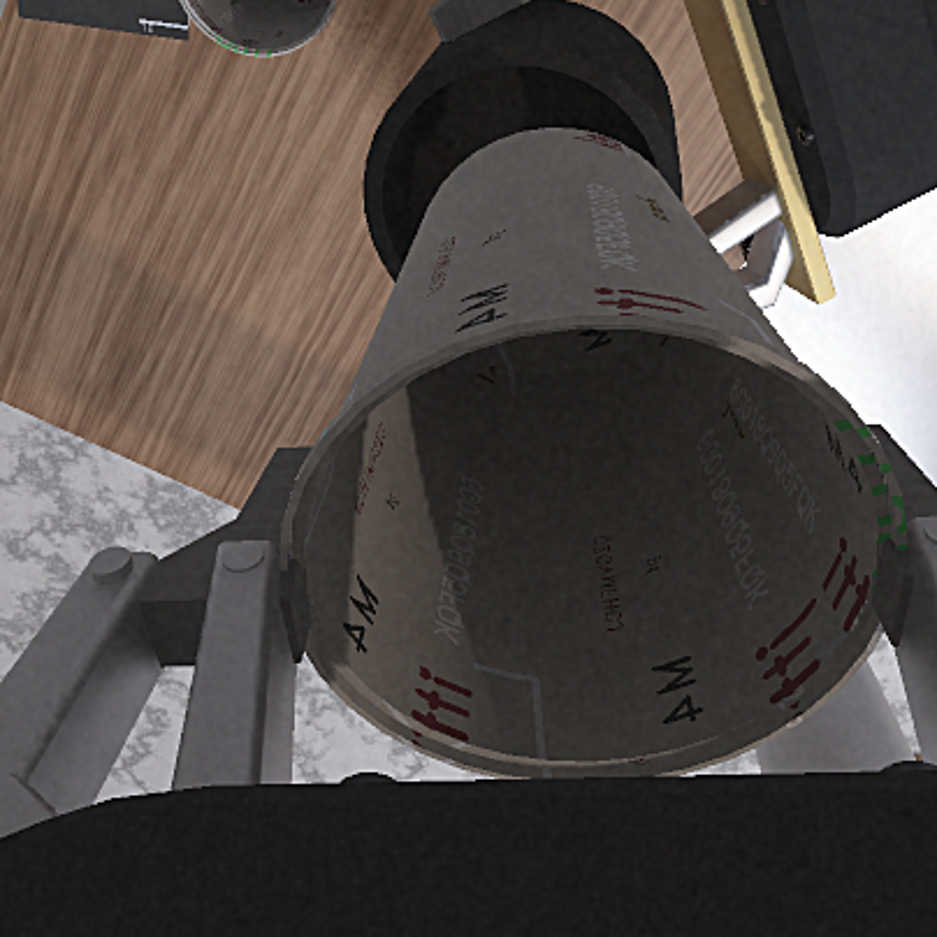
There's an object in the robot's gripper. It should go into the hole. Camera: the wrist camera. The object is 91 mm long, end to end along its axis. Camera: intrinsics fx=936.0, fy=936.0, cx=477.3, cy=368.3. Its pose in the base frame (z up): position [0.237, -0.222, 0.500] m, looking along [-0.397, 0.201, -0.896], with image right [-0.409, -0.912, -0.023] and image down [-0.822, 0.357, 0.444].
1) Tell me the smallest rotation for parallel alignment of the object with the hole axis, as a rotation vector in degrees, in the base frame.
[-7, 2, 0]
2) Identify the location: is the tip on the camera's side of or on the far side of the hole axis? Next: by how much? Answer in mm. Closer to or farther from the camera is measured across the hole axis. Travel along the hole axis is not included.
camera's side, 2.1 mm
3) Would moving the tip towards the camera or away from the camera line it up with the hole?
away
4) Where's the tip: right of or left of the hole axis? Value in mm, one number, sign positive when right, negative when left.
9.1
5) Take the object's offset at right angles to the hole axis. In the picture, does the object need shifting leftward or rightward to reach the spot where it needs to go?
It needs shifting leftward.
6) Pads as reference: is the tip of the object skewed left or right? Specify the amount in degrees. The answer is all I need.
0 degrees
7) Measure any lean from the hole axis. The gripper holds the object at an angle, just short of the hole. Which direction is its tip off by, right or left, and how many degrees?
Left, 6 degrees
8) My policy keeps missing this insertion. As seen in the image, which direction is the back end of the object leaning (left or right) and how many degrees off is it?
Right, 6 degrees
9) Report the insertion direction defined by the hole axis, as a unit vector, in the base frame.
[0.03, -0.14, -0.99]
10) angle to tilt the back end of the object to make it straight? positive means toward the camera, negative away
-2°
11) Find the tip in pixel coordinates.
(552, 261)
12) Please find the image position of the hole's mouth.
(519, 208)
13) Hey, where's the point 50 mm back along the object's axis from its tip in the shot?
(566, 395)
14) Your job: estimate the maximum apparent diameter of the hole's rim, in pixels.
280 px
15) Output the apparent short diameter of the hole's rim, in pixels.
263 px
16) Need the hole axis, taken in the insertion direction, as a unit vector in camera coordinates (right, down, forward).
[0.14, -0.52, 0.84]
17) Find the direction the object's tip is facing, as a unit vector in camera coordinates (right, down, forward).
[0.02, -0.51, 0.86]
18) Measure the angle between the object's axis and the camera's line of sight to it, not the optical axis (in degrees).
24 degrees
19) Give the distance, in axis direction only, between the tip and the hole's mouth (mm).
27.3 mm
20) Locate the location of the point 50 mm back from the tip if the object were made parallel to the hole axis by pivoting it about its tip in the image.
(527, 398)
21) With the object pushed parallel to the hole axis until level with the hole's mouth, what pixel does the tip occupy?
(561, 209)
